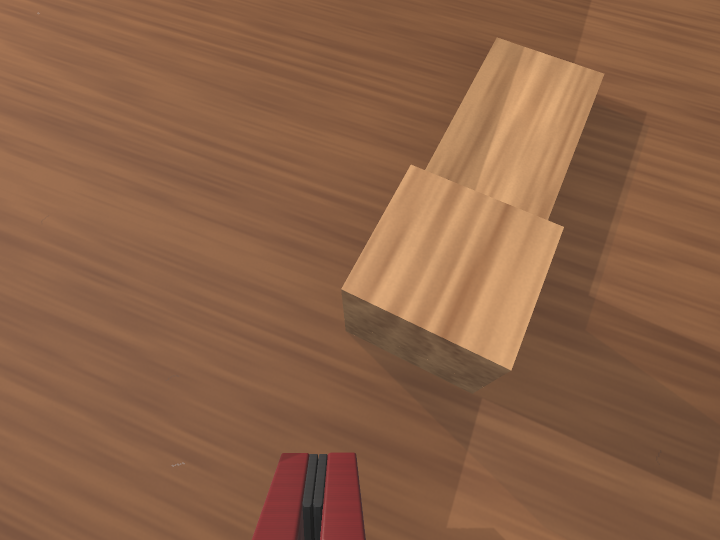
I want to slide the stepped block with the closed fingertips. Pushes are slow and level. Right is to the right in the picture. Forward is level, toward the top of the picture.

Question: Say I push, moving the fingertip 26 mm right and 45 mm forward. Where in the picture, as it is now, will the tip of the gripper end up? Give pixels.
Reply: (416, 313)

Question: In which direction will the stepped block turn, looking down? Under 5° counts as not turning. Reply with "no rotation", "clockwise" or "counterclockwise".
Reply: no rotation
